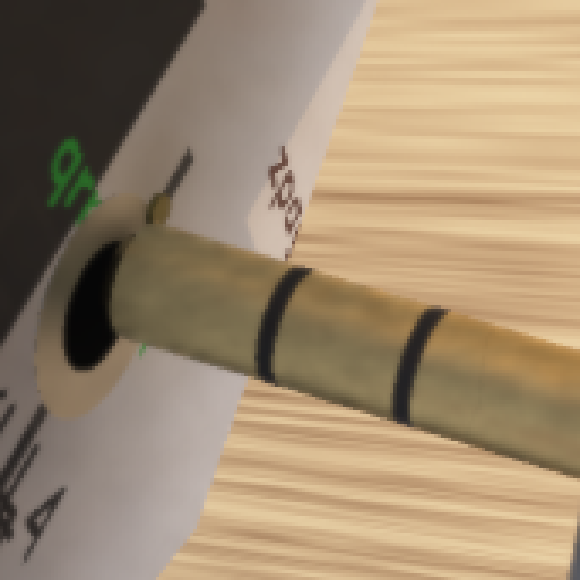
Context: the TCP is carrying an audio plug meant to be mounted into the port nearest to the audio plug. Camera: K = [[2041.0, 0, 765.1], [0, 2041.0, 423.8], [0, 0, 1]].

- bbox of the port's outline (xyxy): [62, 240, 134, 371]
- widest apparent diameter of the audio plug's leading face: 84 px
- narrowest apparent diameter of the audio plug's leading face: 36 px
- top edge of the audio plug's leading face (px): (137,235)

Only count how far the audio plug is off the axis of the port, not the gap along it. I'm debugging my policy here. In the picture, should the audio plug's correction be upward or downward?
Downward

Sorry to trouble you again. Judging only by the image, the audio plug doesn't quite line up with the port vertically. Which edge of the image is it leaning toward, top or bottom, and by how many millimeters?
Top, 2 mm

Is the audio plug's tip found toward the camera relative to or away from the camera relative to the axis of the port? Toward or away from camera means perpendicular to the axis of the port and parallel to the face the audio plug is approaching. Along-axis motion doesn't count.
away

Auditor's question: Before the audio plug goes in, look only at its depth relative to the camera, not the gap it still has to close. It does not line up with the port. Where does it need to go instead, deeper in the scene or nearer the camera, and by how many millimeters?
Nearer the camera, 1 mm

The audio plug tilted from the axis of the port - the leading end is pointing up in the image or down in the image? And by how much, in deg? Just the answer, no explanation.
0°
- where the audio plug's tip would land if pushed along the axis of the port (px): (122,274)

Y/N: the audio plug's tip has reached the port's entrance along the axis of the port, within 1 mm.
yes
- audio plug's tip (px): (125,275)
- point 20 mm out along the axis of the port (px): (457,419)
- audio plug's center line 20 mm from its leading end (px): (480,384)
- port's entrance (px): (99,306)
